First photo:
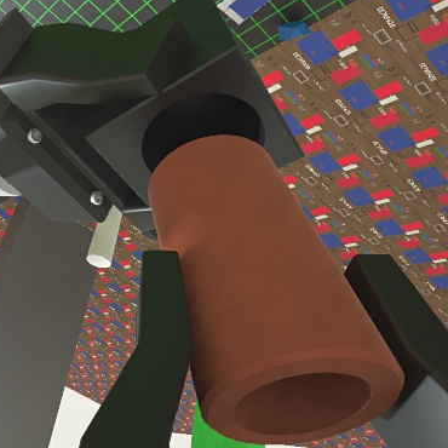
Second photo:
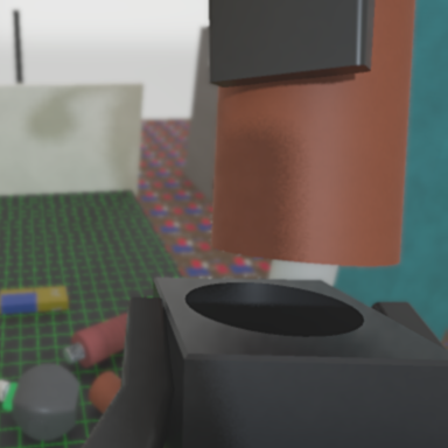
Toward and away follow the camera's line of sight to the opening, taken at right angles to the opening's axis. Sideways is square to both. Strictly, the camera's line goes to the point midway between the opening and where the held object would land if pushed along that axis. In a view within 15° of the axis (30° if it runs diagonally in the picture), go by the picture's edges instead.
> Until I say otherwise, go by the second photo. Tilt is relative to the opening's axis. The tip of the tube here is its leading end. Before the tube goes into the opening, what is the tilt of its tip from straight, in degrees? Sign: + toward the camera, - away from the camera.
+5°
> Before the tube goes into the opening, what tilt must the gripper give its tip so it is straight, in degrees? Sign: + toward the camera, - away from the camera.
-5°
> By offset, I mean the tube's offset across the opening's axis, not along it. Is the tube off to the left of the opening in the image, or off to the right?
It's off to the right.
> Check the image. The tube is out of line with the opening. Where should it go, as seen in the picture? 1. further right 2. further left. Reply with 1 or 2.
2
